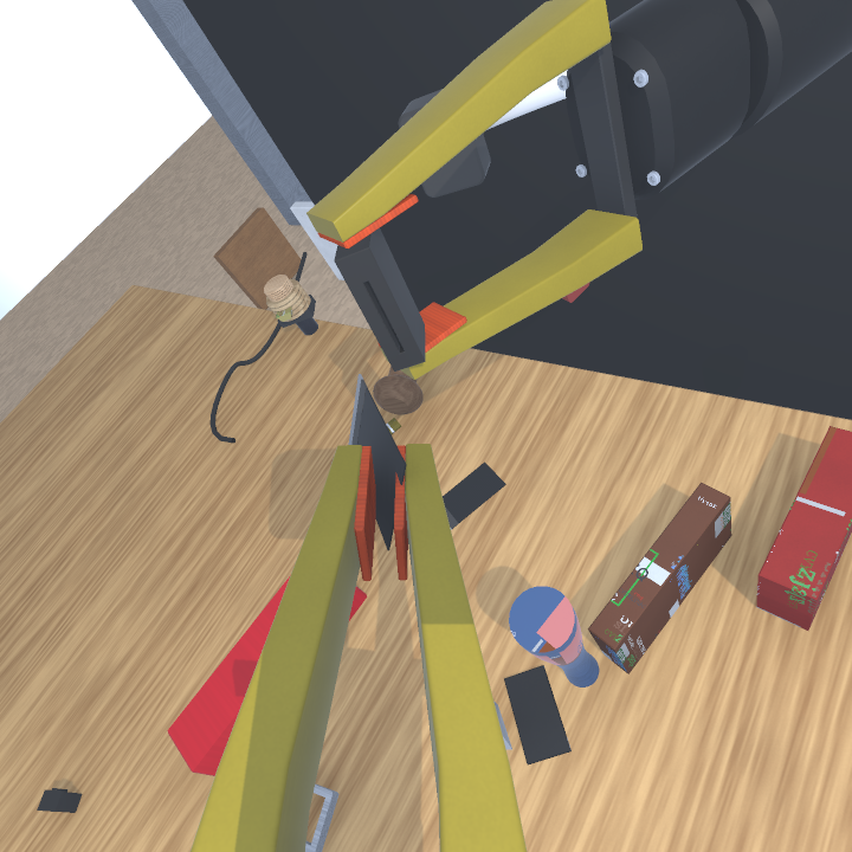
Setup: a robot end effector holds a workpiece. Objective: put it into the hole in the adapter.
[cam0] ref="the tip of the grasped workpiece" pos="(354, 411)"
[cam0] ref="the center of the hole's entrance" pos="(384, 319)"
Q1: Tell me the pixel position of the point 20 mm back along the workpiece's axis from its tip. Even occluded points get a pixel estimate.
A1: (368, 443)
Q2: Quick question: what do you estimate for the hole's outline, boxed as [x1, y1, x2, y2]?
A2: [363, 281, 404, 353]
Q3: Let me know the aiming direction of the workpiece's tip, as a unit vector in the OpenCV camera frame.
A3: [-0.30, -0.49, 0.82]
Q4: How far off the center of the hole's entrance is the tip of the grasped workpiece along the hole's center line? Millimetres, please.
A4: 14.4 mm
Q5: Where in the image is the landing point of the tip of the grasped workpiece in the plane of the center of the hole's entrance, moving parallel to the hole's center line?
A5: (357, 383)
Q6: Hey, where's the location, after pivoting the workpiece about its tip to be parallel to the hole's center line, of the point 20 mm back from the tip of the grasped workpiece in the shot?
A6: (348, 455)
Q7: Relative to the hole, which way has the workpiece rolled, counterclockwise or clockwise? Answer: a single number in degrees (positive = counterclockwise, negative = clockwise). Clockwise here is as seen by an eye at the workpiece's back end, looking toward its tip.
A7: -35
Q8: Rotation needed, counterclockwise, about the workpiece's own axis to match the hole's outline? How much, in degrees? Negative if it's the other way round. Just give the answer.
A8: 35
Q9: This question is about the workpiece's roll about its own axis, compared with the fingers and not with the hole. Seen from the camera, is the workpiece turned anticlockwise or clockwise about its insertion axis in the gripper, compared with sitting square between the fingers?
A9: Clockwise
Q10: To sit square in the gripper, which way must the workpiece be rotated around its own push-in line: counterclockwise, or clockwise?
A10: It must be rotated counterclockwise, by 12 degrees.
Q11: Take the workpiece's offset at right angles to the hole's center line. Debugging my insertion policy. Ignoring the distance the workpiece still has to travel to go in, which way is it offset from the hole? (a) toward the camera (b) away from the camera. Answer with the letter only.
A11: b
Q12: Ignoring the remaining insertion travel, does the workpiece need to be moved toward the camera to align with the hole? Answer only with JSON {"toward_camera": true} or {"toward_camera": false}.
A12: {"toward_camera": true}
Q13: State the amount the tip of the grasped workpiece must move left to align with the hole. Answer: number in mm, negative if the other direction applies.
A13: -6.5
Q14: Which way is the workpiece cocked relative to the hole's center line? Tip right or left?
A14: Left
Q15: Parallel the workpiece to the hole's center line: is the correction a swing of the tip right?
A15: Yes
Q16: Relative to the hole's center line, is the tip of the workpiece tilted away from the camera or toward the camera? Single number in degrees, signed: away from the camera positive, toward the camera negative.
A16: 14
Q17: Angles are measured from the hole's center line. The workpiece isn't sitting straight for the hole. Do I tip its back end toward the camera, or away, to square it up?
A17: Away
